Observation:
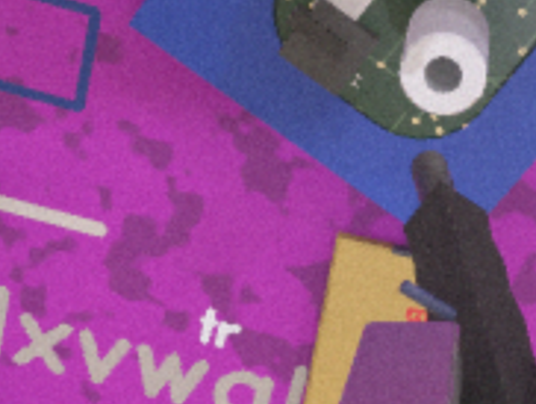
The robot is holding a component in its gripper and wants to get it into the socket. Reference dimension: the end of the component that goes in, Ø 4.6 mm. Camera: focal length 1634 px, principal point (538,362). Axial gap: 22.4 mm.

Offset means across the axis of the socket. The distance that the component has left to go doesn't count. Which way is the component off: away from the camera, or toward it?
away
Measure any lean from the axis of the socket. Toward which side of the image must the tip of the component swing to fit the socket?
Right
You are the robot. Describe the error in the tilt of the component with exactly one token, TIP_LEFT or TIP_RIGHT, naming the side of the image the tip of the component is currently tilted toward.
TIP_LEFT
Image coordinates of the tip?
(429,167)
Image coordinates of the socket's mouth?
(442,75)
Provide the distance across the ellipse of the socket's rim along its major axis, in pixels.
39
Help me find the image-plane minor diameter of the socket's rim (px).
37
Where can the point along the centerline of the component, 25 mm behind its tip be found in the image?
(456,257)
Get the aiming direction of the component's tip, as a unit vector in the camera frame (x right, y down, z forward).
[-0.18, -0.50, 0.85]
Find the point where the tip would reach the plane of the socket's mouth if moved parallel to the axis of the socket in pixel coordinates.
(438,100)
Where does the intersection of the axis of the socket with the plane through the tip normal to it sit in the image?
(433,139)
